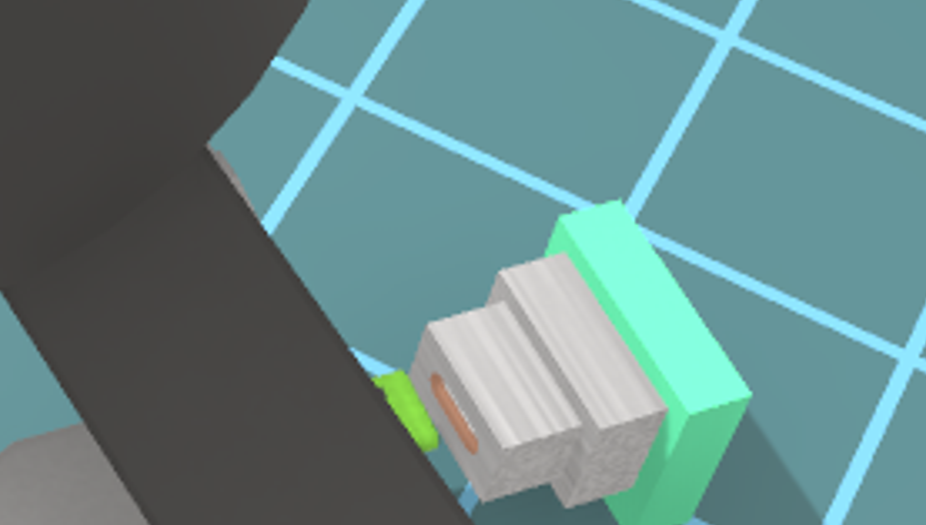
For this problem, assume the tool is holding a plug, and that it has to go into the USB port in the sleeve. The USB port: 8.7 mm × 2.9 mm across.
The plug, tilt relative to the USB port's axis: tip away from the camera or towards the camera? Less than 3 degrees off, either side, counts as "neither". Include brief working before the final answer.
If it were straight, the plug would be seen about 65° from end-on
It's seen about 70° from end-on
Its tail end leans 70 - 65 = 5° away from the camera, so its tip points towards the camera
=> towards
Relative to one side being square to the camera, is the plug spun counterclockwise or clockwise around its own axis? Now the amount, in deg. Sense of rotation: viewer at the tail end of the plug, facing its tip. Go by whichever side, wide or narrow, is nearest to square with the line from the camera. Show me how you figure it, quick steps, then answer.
Across its tip, its midline runs from (400, 371) to (440, 445)
Square to the camera, that would run from (406, 364) to (434, 453)
So it's rolled about 29° counterclockwise
=> counterclockwise, 29 degrees
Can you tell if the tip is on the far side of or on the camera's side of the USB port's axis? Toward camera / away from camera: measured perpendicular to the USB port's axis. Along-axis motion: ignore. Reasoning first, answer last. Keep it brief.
Tip at (420, 408), USB port at (454, 413)
Gap along the axis ≈ 3.6 mm
Pushed straight in, it lands at (455, 398)
Its miss has a component of 6.2 px towards the camera
Scale that way ≈ 4.87 px/mm
Offset = 6.2 / 4.87 = 1.3 mm
=> camera's side
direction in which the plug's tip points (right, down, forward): [0.95, -0.25, 0.20]
